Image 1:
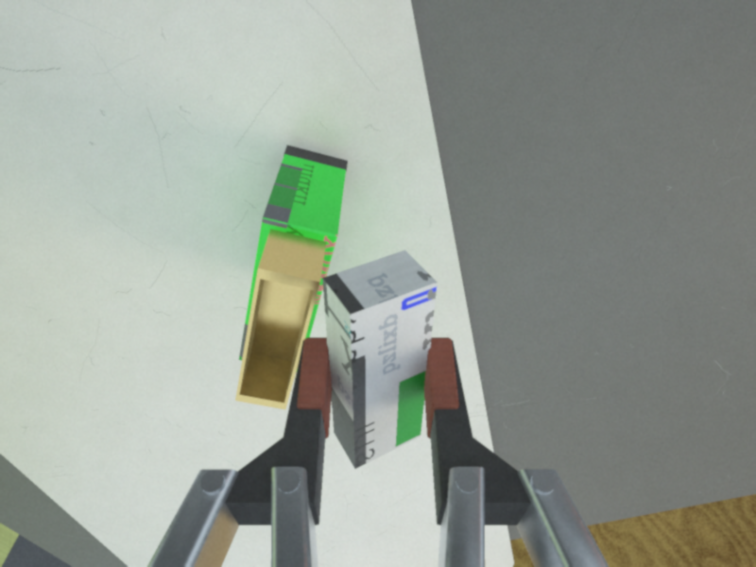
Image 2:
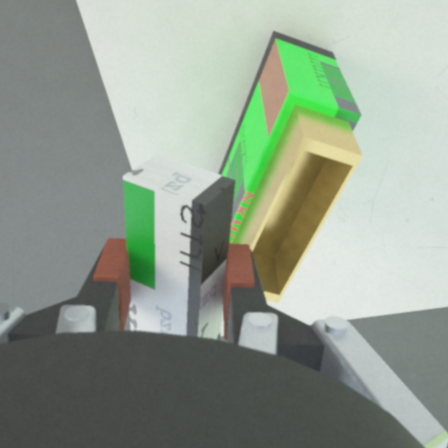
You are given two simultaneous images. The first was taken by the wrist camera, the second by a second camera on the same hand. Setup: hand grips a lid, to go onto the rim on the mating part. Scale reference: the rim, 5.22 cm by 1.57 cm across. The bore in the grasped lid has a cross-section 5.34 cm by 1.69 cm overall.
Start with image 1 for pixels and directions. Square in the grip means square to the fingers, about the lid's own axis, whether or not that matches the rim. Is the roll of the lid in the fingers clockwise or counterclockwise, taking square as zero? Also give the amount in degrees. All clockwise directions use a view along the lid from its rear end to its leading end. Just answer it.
Clockwise, 1 deg
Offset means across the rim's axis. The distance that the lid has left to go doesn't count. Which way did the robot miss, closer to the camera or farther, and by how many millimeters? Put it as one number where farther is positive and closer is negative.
-11 mm
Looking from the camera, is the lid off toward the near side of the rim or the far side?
Near side
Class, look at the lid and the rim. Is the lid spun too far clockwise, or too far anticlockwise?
anticlockwise
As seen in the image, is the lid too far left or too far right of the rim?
Too far right
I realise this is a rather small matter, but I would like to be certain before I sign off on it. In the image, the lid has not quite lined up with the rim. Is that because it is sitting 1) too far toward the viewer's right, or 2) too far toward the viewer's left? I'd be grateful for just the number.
1
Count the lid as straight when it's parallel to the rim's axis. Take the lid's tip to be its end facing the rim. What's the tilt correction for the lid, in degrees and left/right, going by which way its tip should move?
30° right
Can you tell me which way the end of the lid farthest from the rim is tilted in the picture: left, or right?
Right
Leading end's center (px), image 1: (365, 350)
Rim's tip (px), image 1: (273, 347)
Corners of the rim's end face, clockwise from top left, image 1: (258, 268), (320, 282), (285, 409), (235, 400)
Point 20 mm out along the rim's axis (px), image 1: (260, 403)
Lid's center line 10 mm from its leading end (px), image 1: (384, 376)
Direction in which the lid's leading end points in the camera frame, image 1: [-0.49, -0.57, 0.66]
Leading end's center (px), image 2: (191, 264)
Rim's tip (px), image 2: (289, 230)
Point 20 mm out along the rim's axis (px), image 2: (298, 279)
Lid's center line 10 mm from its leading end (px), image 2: (170, 285)
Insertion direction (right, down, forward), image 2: [-0.01, -0.66, 0.75]
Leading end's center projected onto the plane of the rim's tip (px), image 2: (192, 246)
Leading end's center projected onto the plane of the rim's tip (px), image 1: (365, 329)
